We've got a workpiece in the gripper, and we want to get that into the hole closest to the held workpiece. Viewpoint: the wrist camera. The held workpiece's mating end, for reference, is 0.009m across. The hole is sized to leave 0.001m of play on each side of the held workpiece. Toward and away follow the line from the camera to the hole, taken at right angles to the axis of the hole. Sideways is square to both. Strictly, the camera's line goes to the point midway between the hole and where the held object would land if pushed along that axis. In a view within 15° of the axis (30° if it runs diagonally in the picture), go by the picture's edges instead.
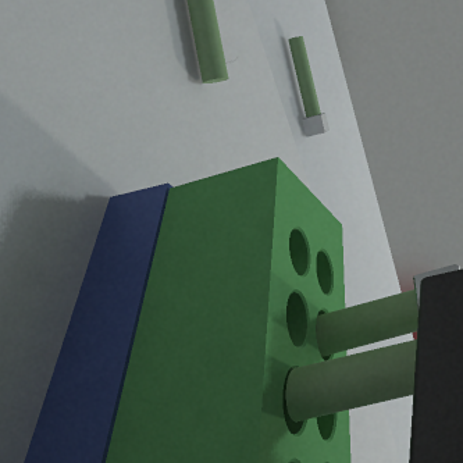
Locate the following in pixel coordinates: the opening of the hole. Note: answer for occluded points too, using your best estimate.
(296,399)
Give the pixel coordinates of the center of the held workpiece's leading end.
(296,394)
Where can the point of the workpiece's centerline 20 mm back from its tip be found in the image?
(392,371)
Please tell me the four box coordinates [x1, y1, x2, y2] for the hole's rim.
[283, 368, 308, 433]
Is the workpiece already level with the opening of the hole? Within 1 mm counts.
Yes
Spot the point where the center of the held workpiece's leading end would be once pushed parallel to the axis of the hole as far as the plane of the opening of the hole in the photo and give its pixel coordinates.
(294,394)
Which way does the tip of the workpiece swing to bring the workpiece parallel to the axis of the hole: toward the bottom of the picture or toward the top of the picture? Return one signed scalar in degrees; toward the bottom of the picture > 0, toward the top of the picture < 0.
1
